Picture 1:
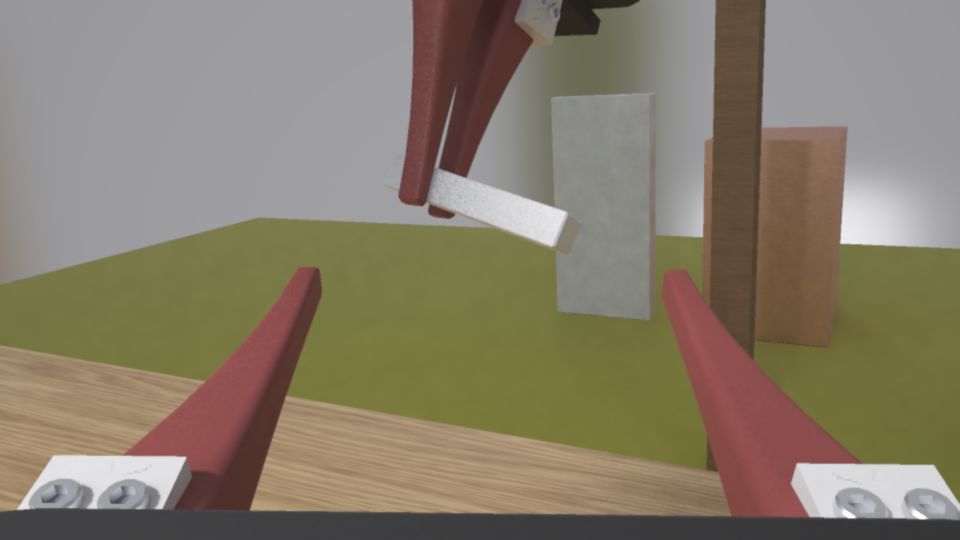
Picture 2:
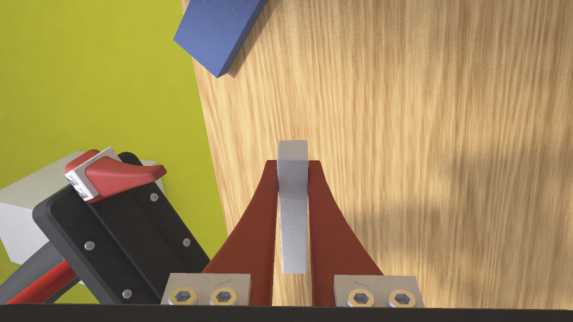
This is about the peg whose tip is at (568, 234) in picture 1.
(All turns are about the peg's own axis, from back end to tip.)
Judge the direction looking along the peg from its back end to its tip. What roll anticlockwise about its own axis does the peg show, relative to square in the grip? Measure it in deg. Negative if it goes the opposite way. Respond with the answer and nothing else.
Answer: 0
